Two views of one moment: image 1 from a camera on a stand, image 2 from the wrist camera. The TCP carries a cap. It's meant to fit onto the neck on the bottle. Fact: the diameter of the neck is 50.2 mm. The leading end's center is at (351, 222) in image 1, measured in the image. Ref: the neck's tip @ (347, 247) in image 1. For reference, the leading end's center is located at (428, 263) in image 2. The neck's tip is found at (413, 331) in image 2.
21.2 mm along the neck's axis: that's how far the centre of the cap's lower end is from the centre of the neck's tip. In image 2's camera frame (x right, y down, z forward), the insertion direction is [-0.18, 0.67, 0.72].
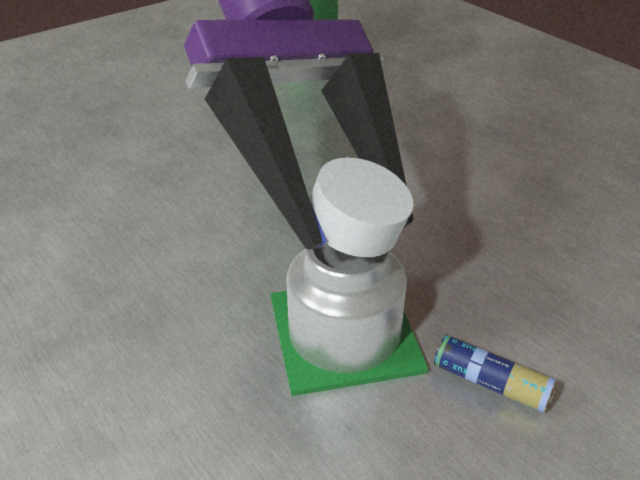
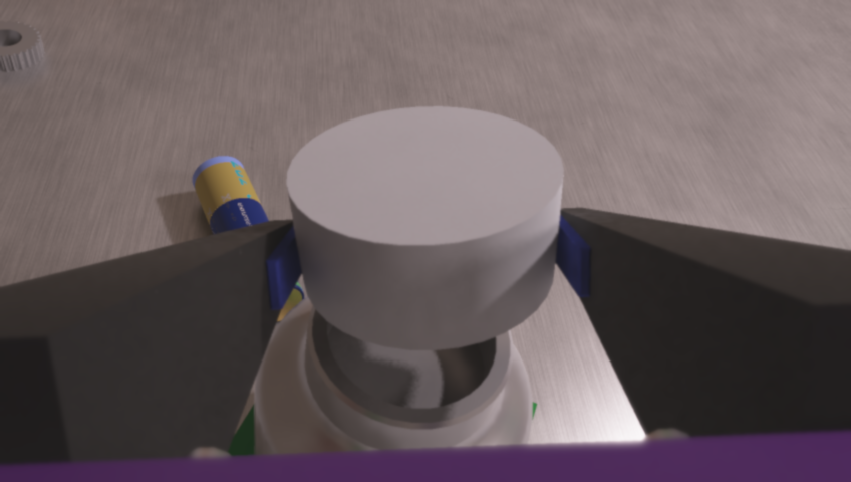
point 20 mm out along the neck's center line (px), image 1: (348, 220)
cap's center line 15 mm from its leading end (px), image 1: (360, 203)
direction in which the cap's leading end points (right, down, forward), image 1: [-0.29, 0.70, 0.65]
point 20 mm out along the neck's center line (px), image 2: (428, 278)
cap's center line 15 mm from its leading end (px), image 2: (426, 206)
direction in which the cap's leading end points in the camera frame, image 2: [0.04, 0.81, 0.58]
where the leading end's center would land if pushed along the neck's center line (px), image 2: (412, 319)
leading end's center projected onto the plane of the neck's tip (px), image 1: (350, 250)
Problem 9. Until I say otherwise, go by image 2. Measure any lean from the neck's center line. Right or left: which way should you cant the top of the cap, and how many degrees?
Right, 14 degrees
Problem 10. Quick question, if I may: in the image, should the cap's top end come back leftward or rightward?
It should come back 14° rightward.
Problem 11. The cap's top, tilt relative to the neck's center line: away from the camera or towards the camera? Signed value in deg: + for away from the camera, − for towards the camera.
9
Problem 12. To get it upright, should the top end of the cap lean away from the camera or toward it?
toward
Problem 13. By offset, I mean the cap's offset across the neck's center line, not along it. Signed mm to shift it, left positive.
-0.9 mm
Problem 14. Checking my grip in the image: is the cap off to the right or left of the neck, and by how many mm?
Left, 0.9 mm
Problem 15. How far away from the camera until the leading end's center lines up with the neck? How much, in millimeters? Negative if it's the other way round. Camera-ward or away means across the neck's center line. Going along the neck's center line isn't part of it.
-3.4
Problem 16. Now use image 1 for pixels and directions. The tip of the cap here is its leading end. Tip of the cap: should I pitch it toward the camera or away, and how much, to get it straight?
Toward, 3°
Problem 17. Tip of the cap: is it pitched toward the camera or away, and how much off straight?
Away, 3°
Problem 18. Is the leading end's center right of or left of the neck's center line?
right
